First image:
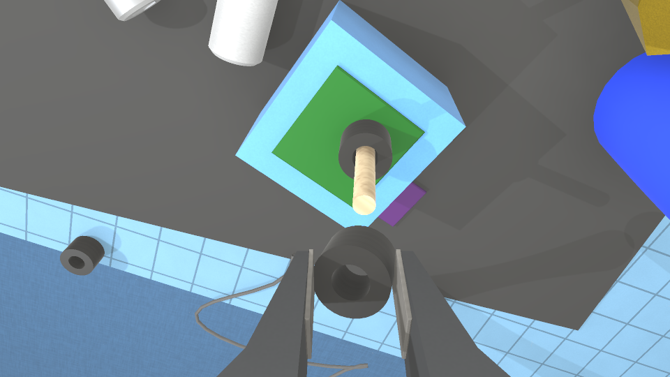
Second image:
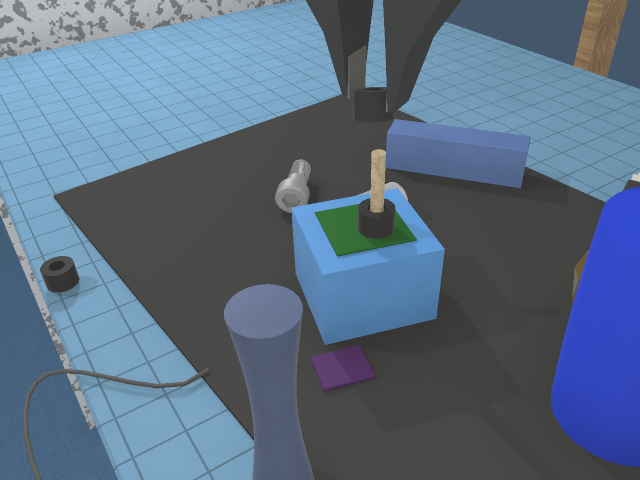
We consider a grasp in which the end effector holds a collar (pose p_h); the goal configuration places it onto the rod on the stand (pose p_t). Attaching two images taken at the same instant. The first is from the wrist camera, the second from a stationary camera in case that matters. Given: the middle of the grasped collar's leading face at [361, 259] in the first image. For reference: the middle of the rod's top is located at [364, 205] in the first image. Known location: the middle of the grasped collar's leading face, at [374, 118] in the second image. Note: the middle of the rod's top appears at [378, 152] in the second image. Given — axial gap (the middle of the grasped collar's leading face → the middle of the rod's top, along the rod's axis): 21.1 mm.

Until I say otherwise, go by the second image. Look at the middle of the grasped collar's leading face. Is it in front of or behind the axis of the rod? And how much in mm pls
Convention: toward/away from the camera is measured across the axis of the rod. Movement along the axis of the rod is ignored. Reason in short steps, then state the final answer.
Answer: The second image: leading end at [374, 118], rod at [378, 152]
The first image: leading end at [361, 259], rod at [364, 205]
Let g be the gap along the axis, d the offset away from the second image's camera, and s the offset to the right in the second image
s ≈ -3.0 mm
In the second image it looks 16.7 mm out along the axis: 0.88 g + 0.47 d = 16.7
In the first image it looks 15.4 mm out along the axis: 0.53 g - 0.73 d - 0.44 s = 15.4
Solving: g = 21.1 mm, d = -4.0 mm
Answer: 4.0 mm in front

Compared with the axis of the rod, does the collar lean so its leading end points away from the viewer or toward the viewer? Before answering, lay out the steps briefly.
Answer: If it were straight, the collar would be seen about 65° from end-on
It's seen about 81° from end-on
Its back end leans 81 - 65 = 16° away from the viewer, so its leading end points toward the viewer
Answer: Toward

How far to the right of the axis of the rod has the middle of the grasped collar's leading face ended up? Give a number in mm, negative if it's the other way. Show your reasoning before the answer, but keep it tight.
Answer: Leading end at [374, 118], rod at [378, 152]
Gap along the axis ≈ 21.1 mm
Pushed straight on, it lands at [372, 156]
Its miss has a component of 5.8 px to the left
Scale that way ≈ 1.92 px/mm
Offset = 5.8 / 1.92 = 3.0 mm
Answer: -3.0

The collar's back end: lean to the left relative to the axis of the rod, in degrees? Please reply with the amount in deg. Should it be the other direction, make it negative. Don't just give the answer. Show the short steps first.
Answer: Leading end at [374, 118]
10 mm back along its center line: [374, 98]
If it were straight, that would be at [374, 99]
The difference has a component of 0.7 px to the left
At about 2.04 px/mm, that's 0.7 / 2.04 = 0.3 mm
Its back end leans asin(0.3 / 10) = 2° that way, so its leading end points to the right
Answer: 2
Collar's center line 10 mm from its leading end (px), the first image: [354, 275]
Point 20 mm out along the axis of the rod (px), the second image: [380, 117]
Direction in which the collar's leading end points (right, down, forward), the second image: [0.03, 0.94, 0.34]
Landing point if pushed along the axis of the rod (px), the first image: [362, 218]

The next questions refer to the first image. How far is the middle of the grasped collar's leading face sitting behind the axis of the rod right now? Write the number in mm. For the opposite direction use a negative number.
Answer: 5.0

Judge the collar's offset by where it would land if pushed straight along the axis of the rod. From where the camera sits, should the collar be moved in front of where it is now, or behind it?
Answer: in front

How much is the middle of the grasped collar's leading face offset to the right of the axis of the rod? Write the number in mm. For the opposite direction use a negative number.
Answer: -0.5
